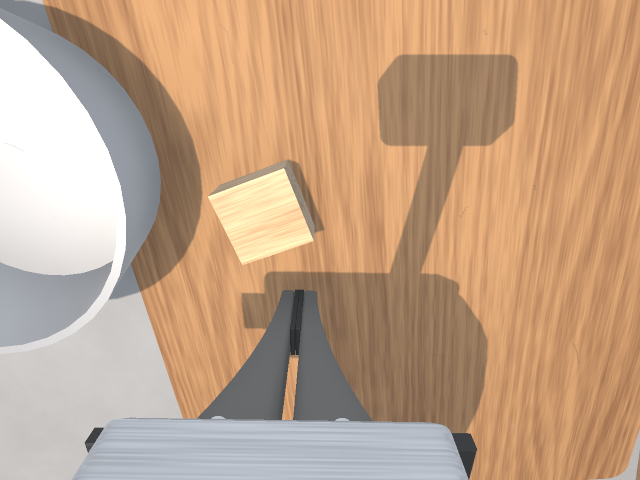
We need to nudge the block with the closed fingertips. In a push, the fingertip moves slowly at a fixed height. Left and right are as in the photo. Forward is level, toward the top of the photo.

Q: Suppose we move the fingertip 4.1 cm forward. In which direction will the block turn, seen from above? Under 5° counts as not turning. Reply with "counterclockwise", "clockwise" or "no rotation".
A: counterclockwise

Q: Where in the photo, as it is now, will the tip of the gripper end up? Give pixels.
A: [298, 227]

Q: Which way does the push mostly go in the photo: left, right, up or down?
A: up

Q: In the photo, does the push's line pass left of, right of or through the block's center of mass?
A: Right of it
